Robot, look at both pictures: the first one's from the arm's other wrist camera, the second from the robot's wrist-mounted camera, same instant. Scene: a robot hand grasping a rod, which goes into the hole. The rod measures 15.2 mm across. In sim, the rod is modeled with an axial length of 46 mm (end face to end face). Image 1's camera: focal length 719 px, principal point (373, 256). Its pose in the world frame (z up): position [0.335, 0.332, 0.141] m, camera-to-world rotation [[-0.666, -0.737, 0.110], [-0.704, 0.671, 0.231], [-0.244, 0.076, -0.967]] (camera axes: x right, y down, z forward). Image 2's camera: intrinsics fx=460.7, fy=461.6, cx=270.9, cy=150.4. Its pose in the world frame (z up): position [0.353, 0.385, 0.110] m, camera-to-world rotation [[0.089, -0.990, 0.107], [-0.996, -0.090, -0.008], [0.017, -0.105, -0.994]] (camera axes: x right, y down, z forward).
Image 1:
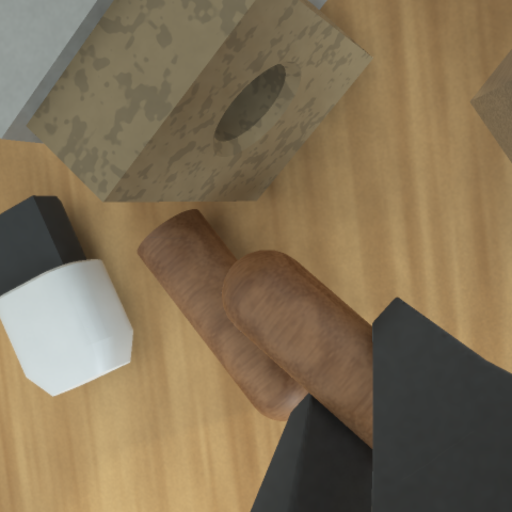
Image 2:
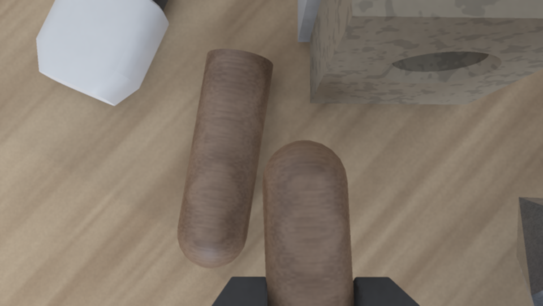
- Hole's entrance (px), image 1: (258, 110)
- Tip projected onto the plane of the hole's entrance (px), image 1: (186, 218)
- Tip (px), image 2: (302, 141)
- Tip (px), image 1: (235, 265)
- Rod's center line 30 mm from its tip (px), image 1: (367, 382)
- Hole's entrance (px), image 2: (439, 69)
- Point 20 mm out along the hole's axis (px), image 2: (443, 184)

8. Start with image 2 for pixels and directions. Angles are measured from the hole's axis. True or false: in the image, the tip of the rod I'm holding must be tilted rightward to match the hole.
True

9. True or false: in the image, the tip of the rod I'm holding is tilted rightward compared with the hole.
False
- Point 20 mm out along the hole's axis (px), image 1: (347, 193)
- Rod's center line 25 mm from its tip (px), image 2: (309, 282)
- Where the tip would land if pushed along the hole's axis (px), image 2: (302, 74)
